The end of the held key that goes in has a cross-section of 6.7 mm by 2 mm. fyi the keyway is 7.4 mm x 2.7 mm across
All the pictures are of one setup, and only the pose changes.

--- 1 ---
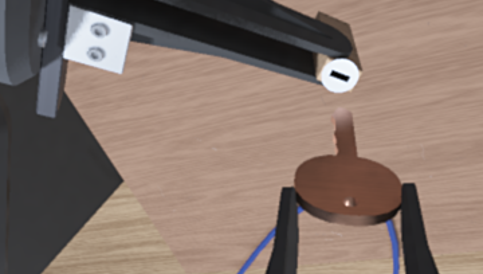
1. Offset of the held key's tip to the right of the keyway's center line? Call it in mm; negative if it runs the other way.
-2
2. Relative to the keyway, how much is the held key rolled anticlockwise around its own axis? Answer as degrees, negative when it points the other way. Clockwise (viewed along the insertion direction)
18.8
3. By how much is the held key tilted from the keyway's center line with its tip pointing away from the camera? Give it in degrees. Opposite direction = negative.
11.4
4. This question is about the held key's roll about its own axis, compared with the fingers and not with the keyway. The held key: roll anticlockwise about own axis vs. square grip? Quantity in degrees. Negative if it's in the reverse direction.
-9.2
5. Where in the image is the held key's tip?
(340, 110)
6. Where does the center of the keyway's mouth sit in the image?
(340, 76)

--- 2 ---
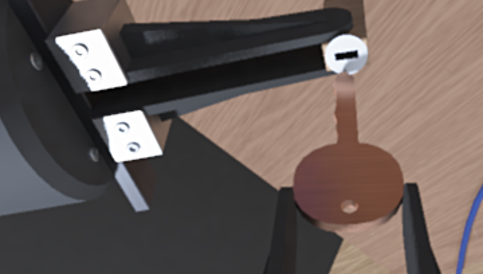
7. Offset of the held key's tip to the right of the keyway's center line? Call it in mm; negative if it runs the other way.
-1
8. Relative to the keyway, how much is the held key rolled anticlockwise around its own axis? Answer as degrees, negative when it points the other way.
-6.5
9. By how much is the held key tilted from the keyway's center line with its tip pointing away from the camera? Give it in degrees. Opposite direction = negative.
-6.5
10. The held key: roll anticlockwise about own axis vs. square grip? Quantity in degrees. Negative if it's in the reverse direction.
0.0
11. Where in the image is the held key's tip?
(343, 74)
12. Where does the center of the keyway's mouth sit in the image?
(346, 55)

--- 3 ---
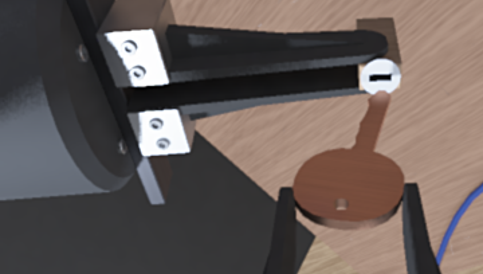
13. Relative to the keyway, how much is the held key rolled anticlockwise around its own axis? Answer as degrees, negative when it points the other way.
-0.6
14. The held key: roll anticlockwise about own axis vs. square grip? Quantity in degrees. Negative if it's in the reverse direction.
-0.7
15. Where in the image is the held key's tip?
(382, 92)
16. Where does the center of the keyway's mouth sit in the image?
(380, 77)

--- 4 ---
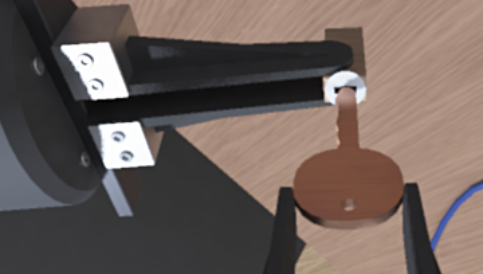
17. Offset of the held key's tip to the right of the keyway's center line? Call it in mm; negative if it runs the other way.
0
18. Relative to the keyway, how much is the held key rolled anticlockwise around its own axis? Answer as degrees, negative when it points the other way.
0.0
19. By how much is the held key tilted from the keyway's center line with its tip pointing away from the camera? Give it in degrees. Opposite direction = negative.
0.0
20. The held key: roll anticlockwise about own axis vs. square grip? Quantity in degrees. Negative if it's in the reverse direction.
0.0
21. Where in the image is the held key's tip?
(345, 90)
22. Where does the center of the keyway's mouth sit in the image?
(345, 89)

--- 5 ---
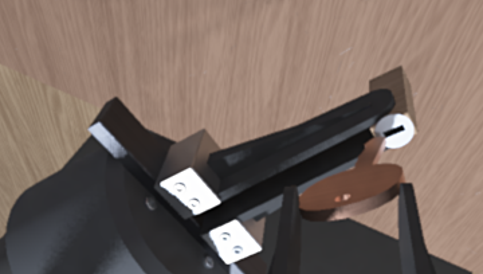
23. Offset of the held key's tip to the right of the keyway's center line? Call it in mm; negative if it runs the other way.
-6
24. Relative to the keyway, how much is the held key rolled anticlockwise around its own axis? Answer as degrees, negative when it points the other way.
-8.3
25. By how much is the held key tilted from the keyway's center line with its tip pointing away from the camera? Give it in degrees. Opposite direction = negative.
17.4
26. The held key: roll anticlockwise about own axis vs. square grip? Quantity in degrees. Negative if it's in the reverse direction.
15.3
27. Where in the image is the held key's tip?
(378, 139)
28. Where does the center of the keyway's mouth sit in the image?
(394, 131)
